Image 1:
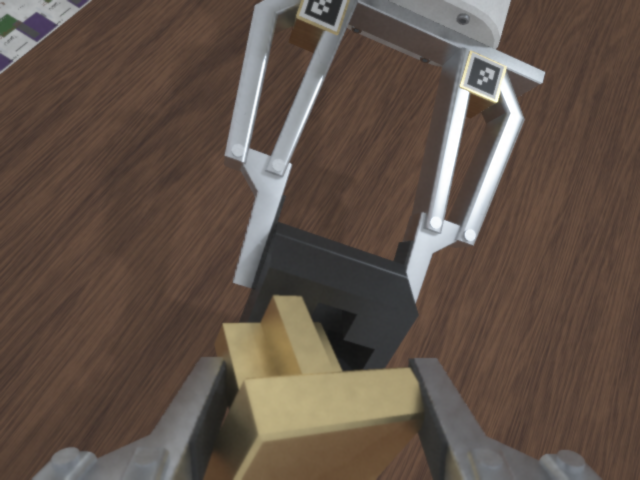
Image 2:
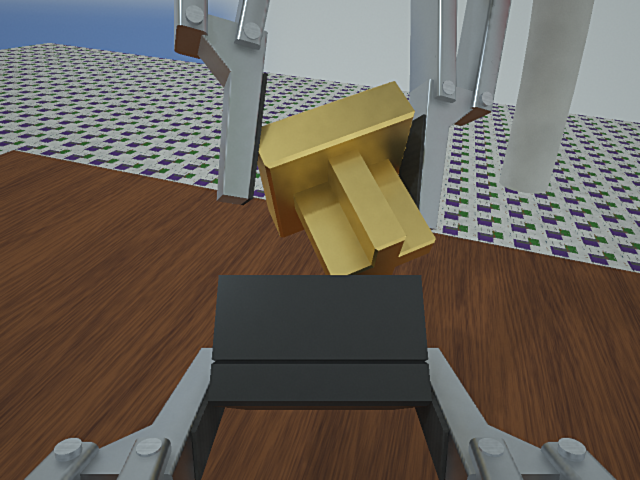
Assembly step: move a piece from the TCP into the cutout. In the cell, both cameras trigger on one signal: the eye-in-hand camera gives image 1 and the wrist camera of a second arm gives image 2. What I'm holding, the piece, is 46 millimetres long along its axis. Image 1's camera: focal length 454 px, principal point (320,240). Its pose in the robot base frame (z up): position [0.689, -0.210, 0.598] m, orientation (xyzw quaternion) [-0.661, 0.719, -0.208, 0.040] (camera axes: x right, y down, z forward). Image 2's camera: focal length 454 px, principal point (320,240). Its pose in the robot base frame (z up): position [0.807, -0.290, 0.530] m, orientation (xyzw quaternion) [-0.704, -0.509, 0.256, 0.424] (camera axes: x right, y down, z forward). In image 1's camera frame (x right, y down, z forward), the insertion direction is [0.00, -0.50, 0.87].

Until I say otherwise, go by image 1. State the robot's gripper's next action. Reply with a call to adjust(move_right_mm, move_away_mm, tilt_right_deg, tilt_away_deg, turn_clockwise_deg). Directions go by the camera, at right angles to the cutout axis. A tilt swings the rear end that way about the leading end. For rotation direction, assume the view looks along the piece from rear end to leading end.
adjust(16.0, 13.0, -21, -11, 0)
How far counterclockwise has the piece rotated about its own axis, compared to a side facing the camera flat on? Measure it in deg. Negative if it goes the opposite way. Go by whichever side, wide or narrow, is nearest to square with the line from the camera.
-30.5
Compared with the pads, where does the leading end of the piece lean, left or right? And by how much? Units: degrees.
20.0° left
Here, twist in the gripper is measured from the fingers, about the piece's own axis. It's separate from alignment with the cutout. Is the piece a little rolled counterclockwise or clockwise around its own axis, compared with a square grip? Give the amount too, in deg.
23.4° clockwise
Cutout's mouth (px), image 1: (317,348)
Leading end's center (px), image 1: (269,331)
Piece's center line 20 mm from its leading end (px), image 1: (287,386)
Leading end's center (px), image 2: (384,267)
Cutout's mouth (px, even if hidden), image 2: (320,299)
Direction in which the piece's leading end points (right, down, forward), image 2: [0.39, 0.83, -0.40]
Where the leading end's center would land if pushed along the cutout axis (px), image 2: (386,293)
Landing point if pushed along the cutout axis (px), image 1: (271,315)
